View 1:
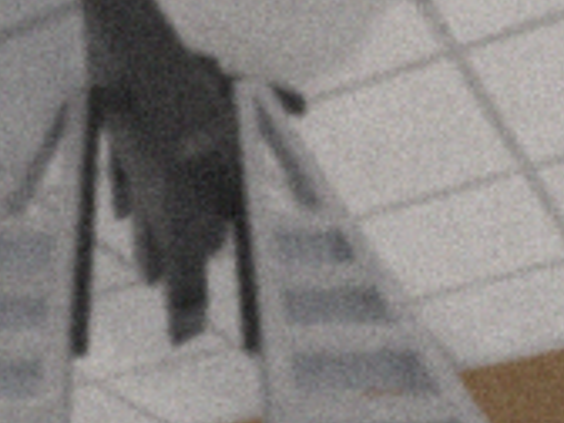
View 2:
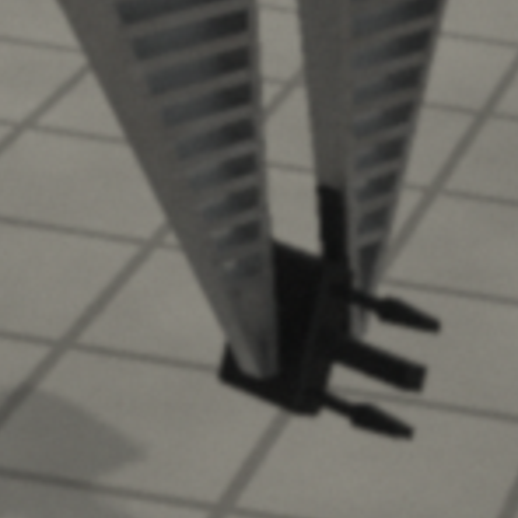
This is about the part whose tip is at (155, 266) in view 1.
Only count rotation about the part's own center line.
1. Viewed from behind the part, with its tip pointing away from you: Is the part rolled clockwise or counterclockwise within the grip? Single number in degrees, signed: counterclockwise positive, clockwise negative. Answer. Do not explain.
24
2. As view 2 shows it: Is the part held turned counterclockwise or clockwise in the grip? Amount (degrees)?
24° clockwise
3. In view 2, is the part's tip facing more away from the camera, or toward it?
Toward
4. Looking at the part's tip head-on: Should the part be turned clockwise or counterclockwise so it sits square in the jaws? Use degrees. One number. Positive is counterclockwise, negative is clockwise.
24
